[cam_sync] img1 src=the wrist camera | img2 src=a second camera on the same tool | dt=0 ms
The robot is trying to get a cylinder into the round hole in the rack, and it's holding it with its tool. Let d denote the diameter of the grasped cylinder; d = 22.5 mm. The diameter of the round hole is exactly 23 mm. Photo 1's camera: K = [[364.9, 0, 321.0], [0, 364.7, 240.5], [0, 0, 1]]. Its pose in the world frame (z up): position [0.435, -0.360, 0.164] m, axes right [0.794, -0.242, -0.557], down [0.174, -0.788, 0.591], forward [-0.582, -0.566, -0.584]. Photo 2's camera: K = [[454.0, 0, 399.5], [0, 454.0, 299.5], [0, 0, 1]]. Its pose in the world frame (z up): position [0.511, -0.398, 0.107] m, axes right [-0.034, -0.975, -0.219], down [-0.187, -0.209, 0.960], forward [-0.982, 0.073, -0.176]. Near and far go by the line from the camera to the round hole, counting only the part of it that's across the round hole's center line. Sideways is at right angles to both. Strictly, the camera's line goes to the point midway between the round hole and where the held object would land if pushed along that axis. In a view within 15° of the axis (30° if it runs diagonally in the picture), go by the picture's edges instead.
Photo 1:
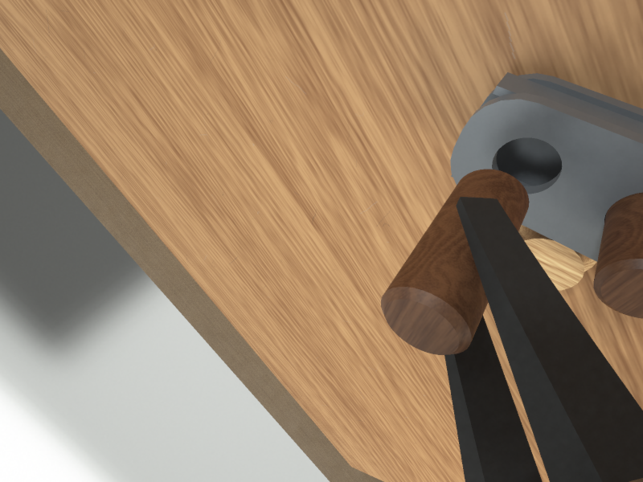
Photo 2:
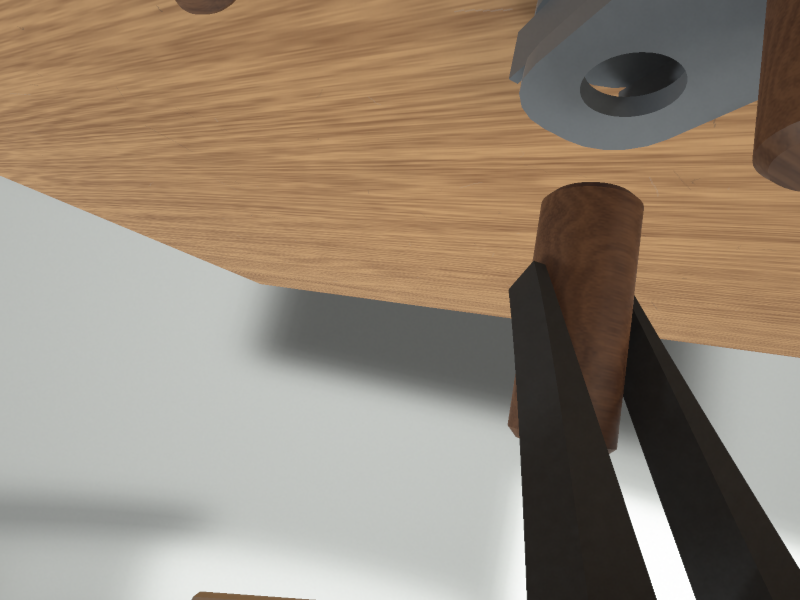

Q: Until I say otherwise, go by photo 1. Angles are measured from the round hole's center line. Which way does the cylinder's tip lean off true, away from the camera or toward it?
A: Toward
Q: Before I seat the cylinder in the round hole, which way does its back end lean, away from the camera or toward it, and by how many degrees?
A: Away from the camera, by 2 degrees.
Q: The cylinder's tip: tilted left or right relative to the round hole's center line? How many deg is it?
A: 0°
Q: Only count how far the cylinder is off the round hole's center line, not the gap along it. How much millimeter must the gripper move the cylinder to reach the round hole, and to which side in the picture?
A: 5.2 mm to the right
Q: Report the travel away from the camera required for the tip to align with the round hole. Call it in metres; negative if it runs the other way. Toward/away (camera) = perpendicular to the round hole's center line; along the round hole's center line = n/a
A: 0.0021
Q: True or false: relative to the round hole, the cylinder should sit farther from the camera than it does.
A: True
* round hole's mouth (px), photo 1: (525, 167)
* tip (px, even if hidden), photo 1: (491, 196)
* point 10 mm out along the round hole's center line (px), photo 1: (518, 180)
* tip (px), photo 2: (591, 199)
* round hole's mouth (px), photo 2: (630, 87)
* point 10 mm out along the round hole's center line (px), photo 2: (625, 125)
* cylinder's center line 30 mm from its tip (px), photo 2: (575, 322)
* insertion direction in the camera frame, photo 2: [0.22, -0.96, 0.18]
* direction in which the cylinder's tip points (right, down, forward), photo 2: [0.19, -0.97, 0.17]
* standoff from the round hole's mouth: 0.0281 m
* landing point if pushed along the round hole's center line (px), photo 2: (607, 95)
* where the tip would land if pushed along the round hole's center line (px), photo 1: (513, 157)
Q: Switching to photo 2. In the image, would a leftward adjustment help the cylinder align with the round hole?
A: No
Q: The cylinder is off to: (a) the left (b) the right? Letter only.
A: a
